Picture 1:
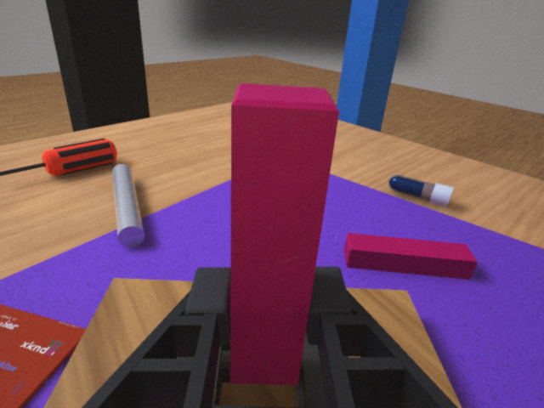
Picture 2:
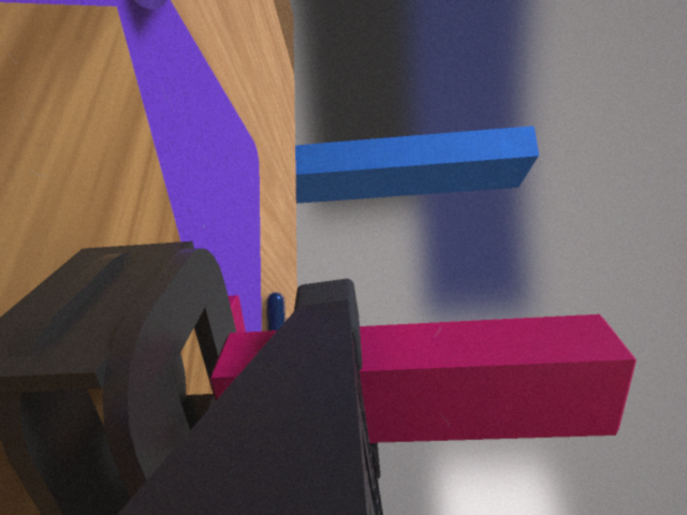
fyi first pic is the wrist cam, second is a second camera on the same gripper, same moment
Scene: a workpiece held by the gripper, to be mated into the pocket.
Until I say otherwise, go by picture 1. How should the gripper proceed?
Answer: It's lined up and straight, so slide it straight in.

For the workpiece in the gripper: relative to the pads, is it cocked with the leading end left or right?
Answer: Left
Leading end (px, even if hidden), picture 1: (264, 364)
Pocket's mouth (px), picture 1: (261, 372)
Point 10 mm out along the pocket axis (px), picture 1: (263, 348)
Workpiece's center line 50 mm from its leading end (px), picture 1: (275, 209)
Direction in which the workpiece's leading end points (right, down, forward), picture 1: [-0.06, 0.86, 0.51]
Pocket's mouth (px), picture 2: (204, 385)
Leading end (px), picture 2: (226, 389)
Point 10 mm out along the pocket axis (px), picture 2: (252, 383)
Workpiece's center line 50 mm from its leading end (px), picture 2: (481, 378)
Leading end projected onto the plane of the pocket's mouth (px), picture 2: (203, 390)
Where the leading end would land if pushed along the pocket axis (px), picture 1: (263, 375)

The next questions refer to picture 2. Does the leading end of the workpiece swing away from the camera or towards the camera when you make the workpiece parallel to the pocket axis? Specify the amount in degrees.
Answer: Towards, 0.3°
